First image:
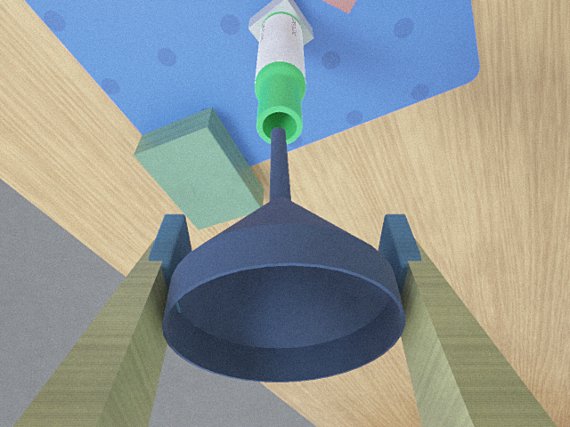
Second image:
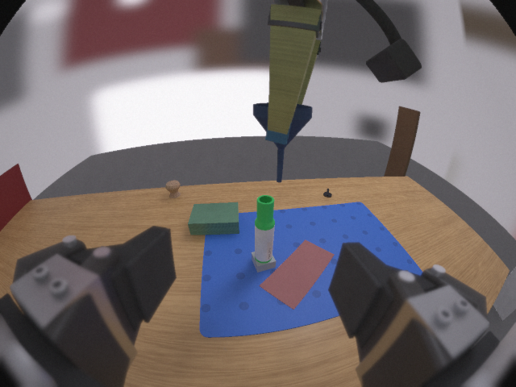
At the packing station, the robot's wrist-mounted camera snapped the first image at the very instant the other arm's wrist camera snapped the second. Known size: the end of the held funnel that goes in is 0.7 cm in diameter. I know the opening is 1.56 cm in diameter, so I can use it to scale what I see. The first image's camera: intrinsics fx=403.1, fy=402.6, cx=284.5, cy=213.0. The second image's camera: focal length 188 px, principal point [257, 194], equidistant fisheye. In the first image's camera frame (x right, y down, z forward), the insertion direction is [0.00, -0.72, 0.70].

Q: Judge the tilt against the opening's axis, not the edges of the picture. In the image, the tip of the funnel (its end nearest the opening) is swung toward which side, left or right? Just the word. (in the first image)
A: left
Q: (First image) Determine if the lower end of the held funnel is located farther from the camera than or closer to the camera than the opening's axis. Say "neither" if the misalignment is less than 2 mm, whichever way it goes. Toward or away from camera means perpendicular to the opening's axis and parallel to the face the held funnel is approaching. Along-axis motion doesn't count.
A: Closer
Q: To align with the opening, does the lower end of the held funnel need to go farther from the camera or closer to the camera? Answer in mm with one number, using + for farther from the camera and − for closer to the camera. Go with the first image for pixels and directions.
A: 15
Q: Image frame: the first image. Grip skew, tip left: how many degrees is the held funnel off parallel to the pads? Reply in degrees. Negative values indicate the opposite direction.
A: 1.6
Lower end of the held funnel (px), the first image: [278, 133]
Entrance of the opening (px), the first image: [279, 127]
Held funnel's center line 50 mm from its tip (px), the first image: [281, 232]
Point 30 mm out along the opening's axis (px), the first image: [278, 169]
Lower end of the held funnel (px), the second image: [279, 181]
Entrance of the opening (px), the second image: [265, 199]
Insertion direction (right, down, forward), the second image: [-0.01, 0.86, 0.51]
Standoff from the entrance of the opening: 26 mm
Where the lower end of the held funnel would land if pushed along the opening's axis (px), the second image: [277, 201]
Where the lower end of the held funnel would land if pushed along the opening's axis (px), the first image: [279, 97]
